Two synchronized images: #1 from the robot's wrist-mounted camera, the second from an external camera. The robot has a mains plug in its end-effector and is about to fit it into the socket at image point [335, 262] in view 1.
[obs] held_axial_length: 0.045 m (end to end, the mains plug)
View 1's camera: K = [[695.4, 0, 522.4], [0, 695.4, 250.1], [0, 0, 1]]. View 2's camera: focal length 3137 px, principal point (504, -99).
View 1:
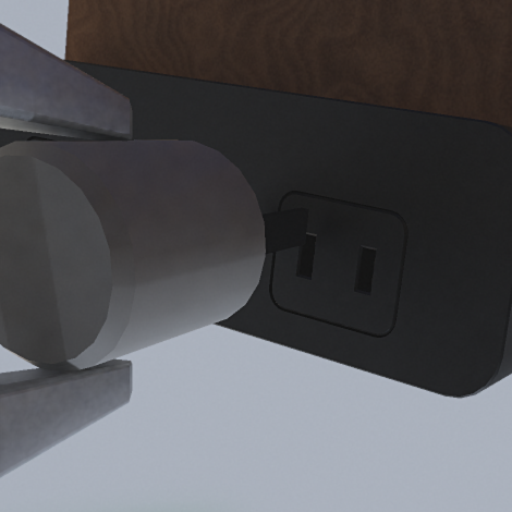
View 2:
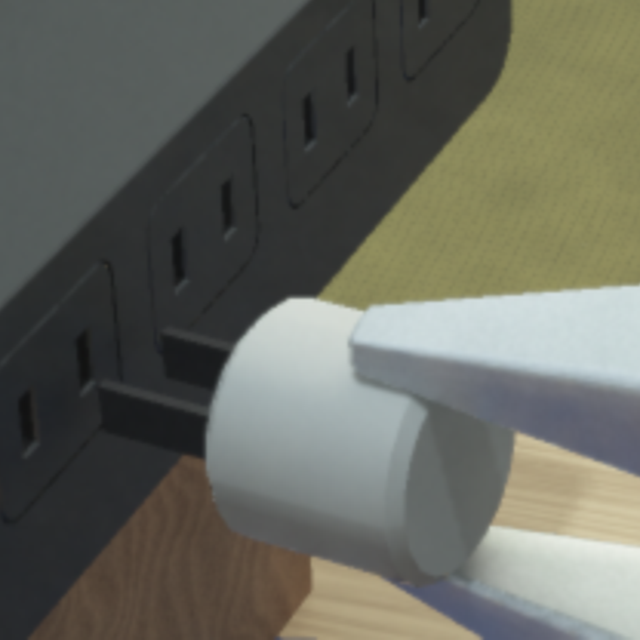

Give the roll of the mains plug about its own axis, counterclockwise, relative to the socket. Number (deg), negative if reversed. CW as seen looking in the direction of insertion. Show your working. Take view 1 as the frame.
Across its tip, its midline runs from (272, 235) to (275, 201)
Matched to the socket, that would run from (272, 235) to (275, 200)
So it's rolled about 2° clockwise
Final answer: -2

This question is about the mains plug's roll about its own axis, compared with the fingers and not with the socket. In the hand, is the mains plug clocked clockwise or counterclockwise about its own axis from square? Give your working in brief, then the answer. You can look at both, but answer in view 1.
Across its tip, its midline runs from (272, 235) to (275, 201)
Square in the fingers, that would run from (275, 235) to (272, 200)
So it's rolled about 13° clockwise
Final answer: Clockwise

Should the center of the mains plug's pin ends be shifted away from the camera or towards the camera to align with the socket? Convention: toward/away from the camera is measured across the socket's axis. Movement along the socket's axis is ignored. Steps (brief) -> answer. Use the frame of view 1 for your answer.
View 1: tip at (273, 218), socket at (335, 262)
View 2: tip at (133, 377), socket at (57, 390)
Let g be the gap along the axis, d the offset away from view 1's camera, and s the offset downward in view 1
s ≈ -8.7 mm
In view 1 it looks 9.4 mm out along the axis: 0.61 g + 0.79 d + 0.04 s = 9.4
In view 2 it looks 8.2 mm out along the axis: 0.89 g + 0.26 d - 0.37 s = 8.2
Solving: g = 2.6 mm, d = 10.4 mm
Final answer: Towards

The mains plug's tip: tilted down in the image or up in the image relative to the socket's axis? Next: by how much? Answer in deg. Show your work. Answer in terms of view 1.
Tip at (273, 218)
30 mm back along its center line: (135, 242)
If it were straight, that would be at (119, 223)
The difference has a component of 20.8 px down in the image
At about 7.29 px/mm, that's 20.8 / 7.29 = 2.9 mm
Its tail end leans asin(2.9 / 30) = 6° that way, so its tip points up in the image
Final answer: Up, 6°

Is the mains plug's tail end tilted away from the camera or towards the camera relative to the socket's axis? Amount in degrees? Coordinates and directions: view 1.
Towards, 4°

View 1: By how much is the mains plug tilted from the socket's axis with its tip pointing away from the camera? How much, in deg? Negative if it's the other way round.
4
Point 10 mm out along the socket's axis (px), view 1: (296, 267)
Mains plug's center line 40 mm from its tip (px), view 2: (422, 456)
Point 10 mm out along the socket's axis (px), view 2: (134, 410)
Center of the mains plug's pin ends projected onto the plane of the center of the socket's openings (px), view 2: (115, 373)
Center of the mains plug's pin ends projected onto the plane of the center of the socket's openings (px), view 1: (283, 218)

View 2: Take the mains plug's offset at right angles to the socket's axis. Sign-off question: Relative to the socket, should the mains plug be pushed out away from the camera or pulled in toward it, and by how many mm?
In toward the camera, 13.1 mm

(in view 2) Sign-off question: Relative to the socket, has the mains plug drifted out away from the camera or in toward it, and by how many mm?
Out away from the camera, 13.1 mm
